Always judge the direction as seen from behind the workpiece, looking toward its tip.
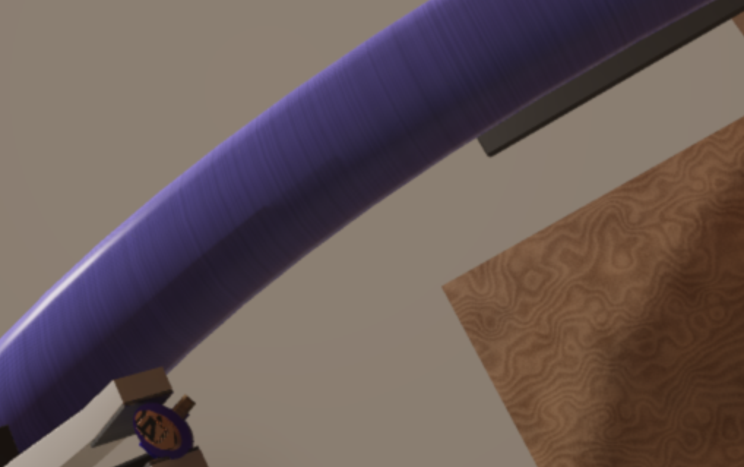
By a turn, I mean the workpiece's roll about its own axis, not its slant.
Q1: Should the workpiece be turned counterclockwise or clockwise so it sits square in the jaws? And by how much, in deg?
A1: 23° counterclockwise
